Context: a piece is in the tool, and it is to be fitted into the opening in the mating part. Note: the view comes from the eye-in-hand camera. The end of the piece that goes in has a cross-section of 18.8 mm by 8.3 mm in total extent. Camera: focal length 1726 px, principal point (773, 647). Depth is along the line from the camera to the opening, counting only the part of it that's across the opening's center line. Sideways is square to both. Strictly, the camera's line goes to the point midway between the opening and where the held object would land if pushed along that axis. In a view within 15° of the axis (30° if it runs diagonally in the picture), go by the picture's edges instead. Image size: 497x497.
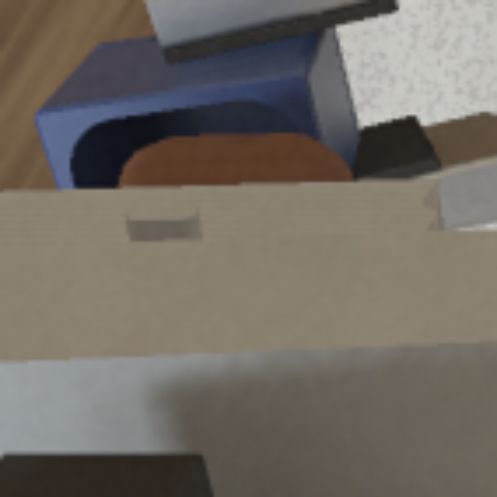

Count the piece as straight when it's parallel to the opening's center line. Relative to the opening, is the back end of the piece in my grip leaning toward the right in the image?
Yes
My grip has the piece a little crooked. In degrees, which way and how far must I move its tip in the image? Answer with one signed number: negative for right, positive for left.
-5.4°
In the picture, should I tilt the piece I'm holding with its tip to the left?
No
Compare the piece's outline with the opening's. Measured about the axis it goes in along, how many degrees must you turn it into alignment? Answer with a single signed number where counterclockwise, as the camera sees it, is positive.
+7.3 degrees
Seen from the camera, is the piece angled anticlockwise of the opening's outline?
No
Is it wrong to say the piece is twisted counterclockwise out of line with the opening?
Yes
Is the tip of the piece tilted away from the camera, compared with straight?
No
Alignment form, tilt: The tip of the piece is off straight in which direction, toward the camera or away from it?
The tip is off straight by 6.1° toward the camera.
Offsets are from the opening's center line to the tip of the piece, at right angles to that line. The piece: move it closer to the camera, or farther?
Farther
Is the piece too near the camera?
Yes
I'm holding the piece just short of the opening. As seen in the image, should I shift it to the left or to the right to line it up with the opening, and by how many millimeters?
To the left, 4.0 mm
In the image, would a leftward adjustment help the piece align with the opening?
Yes
